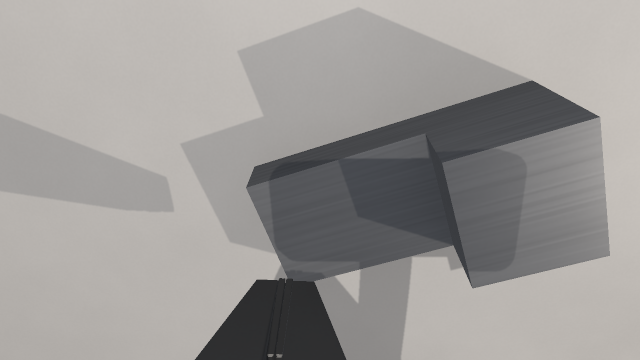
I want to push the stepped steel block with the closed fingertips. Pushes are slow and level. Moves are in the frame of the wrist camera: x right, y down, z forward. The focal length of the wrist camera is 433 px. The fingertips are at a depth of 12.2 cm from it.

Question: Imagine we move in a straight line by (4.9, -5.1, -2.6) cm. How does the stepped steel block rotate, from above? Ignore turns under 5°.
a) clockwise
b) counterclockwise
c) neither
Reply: a
